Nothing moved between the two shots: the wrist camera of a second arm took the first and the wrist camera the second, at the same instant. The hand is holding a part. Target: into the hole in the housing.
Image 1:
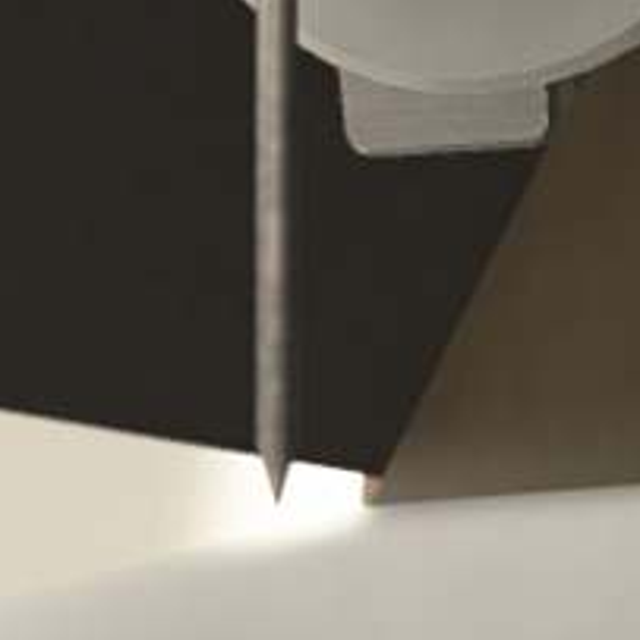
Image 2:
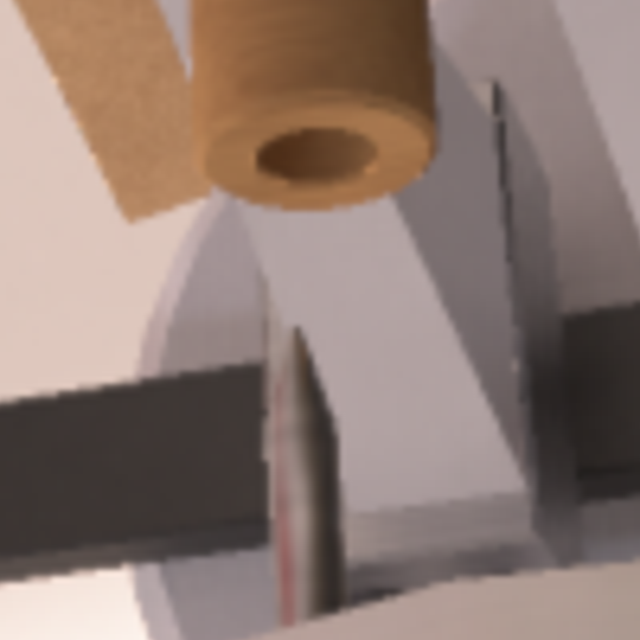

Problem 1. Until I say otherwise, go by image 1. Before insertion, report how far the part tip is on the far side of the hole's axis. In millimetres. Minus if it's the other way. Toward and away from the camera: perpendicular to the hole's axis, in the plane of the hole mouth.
-2.8

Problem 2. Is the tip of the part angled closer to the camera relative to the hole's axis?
no
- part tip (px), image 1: (277, 507)
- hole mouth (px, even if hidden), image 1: (300, 587)
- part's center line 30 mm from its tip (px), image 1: (277, 95)
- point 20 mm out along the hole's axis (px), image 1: (302, 320)
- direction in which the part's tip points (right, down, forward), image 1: [0.00, 1.00, 0.04]
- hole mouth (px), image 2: (316, 159)
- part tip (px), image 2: (295, 326)
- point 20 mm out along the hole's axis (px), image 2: (342, 617)
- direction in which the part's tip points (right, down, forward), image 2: [-0.02, -0.92, 0.38]
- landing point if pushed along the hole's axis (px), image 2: (288, 195)
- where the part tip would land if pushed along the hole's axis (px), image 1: (277, 590)
